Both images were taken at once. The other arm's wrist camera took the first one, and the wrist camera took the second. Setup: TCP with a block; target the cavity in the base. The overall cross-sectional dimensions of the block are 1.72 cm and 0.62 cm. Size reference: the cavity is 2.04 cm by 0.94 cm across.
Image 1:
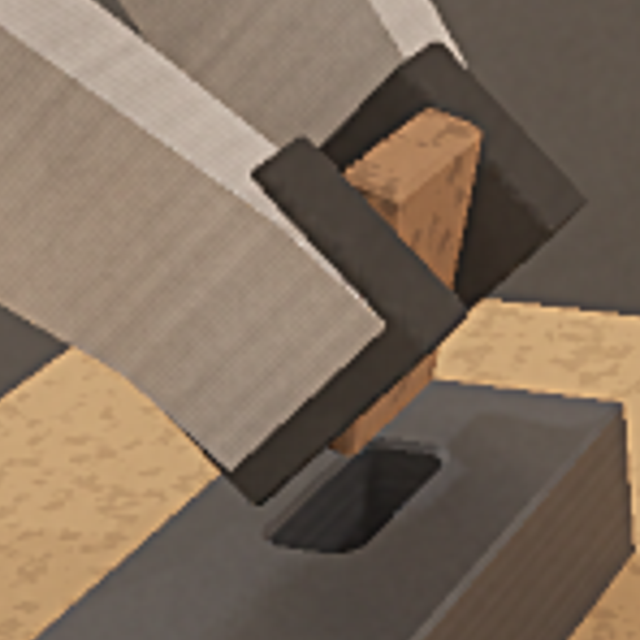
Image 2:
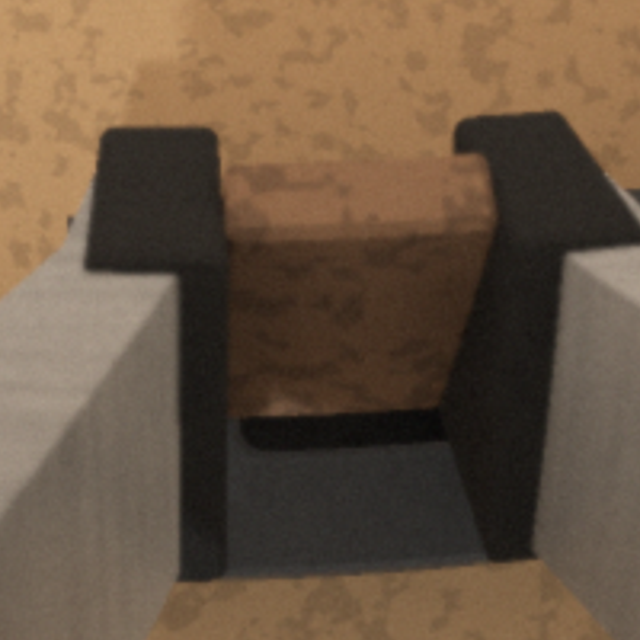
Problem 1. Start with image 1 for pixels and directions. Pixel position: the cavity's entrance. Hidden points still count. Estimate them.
(357, 493)
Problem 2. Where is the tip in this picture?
(365, 408)
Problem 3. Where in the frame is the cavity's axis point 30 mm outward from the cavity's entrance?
(320, 195)
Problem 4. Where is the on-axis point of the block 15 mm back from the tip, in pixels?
(390, 273)
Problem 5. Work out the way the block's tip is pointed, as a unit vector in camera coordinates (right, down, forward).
[-0.23, 0.83, 0.51]
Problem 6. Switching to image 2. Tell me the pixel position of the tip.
(328, 383)
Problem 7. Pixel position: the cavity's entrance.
(362, 393)
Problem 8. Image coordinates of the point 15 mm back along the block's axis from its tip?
(344, 292)
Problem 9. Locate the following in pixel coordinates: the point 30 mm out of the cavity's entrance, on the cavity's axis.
(414, 320)
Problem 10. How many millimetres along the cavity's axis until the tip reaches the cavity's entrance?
7 mm
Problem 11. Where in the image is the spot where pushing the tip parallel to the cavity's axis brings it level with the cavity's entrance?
(320, 397)
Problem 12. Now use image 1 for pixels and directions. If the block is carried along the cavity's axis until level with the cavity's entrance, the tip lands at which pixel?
(373, 475)
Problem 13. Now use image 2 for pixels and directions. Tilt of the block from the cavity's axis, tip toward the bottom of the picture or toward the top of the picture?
down
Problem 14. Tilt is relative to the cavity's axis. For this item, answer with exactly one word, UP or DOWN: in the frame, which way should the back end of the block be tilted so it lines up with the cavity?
DOWN
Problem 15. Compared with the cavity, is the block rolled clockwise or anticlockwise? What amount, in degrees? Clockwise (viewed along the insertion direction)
0.0 degrees
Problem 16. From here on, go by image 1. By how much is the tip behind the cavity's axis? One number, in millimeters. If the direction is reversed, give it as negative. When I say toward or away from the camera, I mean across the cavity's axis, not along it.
3
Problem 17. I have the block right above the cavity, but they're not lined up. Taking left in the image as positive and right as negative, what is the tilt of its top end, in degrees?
-14.2°
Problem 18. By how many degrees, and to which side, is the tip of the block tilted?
14.2° to the left
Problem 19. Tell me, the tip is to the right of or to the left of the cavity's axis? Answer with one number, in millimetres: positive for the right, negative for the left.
2
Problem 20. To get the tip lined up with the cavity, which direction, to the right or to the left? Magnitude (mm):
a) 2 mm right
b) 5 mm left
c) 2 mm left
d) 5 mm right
c
